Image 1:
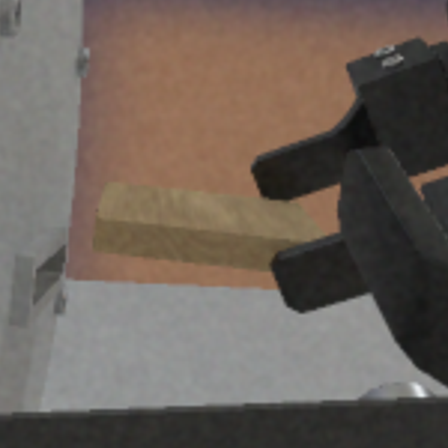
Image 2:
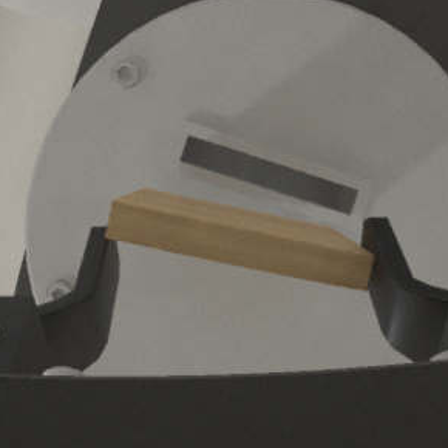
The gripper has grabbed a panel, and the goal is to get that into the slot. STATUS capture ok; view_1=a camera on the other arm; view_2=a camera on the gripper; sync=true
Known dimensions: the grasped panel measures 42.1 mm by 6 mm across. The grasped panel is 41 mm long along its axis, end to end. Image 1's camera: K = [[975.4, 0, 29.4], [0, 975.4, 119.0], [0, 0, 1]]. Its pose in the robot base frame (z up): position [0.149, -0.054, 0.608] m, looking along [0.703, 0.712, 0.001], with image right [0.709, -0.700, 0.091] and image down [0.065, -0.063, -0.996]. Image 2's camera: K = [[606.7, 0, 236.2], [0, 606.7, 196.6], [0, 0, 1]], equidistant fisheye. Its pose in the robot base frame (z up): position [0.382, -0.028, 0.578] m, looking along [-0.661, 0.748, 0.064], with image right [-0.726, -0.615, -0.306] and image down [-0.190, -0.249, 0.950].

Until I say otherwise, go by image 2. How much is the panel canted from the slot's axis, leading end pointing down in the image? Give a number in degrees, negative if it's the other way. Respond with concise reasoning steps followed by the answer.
Leading end at [235, 220]
30 mm back along its center line: [239, 238]
If it were straight, that would be at [247, 243]
The difference has a component of 4.6 px up in the image
At about 5.75 px/mm, that's 4.6 / 5.75 = 0.8 mm
Its tail end leans asin(0.8 / 30) = 2° that way, so its leading end points down in the image
=> 2
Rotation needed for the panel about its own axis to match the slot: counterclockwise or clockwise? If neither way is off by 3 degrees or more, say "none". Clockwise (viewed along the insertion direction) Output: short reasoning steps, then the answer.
Across its leading end, its midline runs from [142, 200] to [327, 239]
Matched to the slot, that would run from [144, 191] to [325, 248]
So it's rolled about 6° counterclockwise
=> Clockwise
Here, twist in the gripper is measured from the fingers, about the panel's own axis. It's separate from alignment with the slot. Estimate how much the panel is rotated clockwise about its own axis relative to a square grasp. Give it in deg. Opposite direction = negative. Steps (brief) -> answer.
Across its leading end, its midline runs from [142, 200] to [327, 239]
Square in the fingers, that would run from [140, 223] to [329, 217]
So it's rolled about 14° clockwise
=> 14
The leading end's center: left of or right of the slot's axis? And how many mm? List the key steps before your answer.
Leading end at [235, 220], slot at [271, 175]
Gap along the axis ≈ 7.6 mm
Pushed straight in, it lands at [233, 216]
Its miss has a component of 37.6 px left
Scale that way ≈ 4.28 px/mm
Offset = 37.6 / 4.28 = 8.8 mm
=> Left, 8.8 mm
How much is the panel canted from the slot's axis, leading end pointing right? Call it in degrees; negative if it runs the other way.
3
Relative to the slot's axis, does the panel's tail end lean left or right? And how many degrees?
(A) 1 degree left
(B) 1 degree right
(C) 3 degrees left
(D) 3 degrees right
C
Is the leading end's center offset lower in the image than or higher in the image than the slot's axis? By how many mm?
Lower, 9.4 mm
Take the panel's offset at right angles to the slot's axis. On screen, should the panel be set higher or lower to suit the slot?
higher
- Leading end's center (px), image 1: [99, 212]
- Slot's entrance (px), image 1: [51, 271]
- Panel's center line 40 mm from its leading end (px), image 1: [308, 236]
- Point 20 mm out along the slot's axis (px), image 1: [156, 283]
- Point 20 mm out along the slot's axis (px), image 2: [283, 181]
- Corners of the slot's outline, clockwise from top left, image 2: [188, 134], [358, 190], [350, 215], [179, 161]
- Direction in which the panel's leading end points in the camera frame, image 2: [-0.02, -0.06, 1.00]
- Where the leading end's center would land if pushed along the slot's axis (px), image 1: [60, 208]
